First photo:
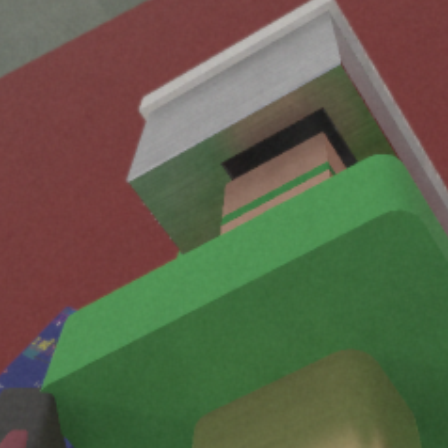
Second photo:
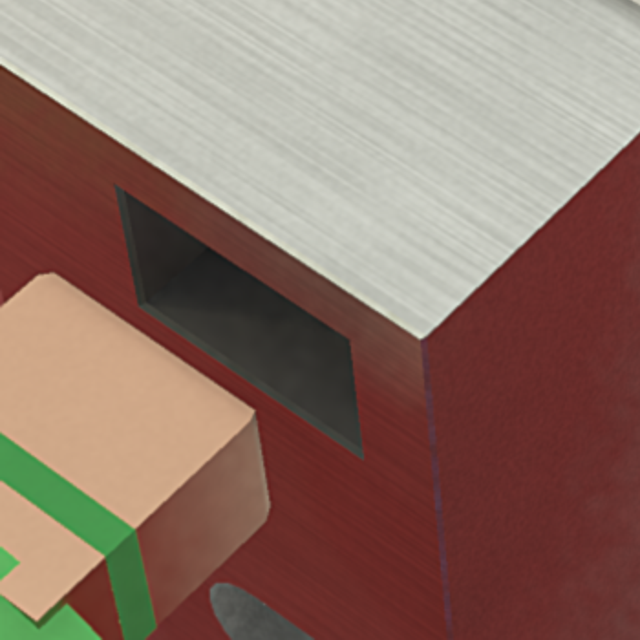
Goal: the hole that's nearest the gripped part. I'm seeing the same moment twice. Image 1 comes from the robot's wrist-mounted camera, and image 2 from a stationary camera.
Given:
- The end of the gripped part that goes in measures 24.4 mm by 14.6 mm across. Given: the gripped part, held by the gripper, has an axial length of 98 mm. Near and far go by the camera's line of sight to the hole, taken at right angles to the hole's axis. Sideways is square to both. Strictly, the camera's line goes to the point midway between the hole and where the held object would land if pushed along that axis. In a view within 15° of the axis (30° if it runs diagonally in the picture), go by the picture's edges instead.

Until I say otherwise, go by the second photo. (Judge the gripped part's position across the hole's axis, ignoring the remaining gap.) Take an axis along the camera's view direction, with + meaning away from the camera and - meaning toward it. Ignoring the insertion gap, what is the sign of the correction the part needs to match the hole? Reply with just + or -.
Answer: +
